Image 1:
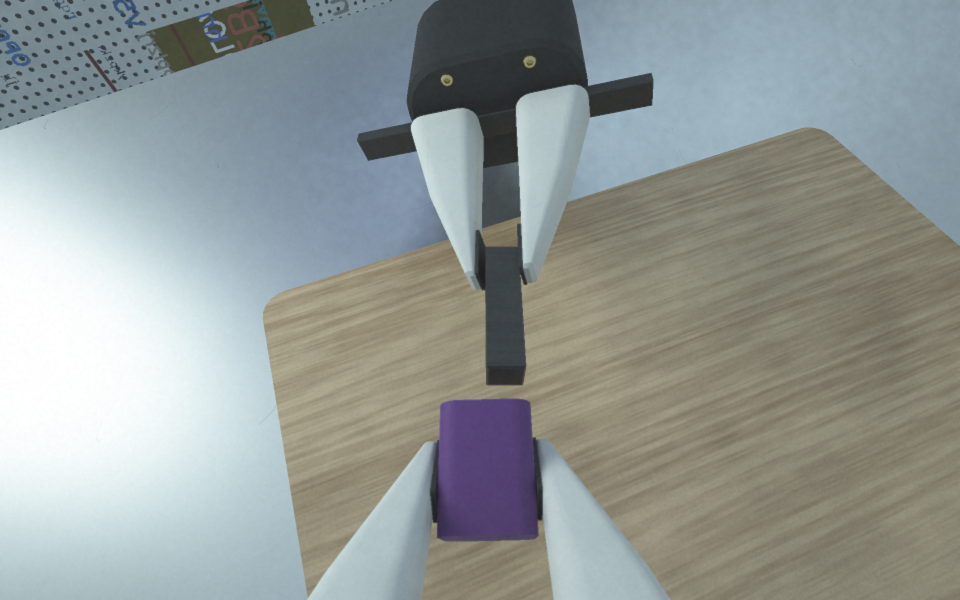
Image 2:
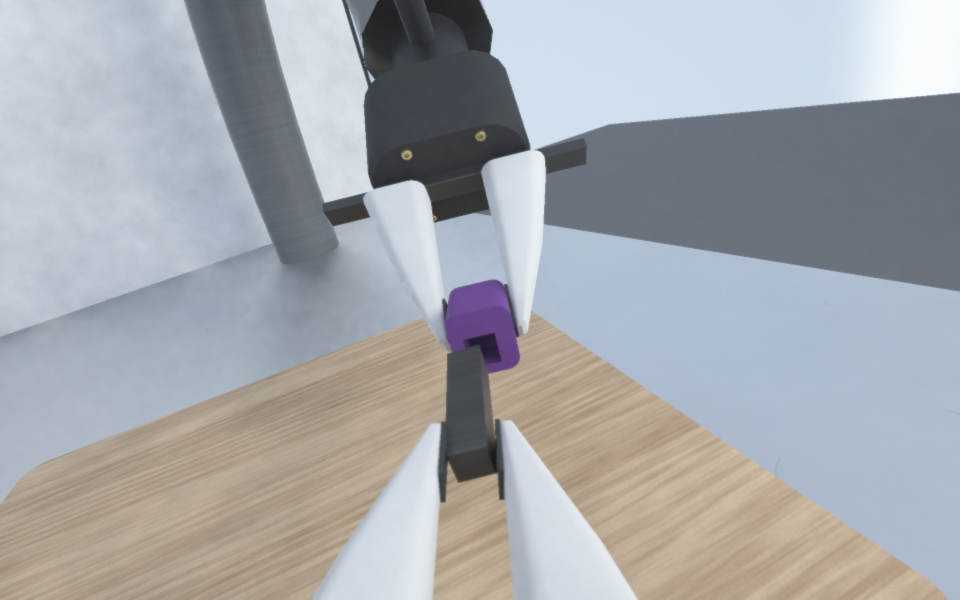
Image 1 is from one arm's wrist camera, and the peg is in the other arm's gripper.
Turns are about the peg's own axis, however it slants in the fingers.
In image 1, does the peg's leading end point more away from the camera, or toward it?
Toward
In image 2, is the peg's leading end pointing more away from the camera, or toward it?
Away
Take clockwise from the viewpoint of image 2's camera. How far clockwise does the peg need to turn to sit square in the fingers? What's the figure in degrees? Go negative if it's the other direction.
14
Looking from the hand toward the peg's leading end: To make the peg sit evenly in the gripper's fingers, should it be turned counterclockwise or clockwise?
Clockwise
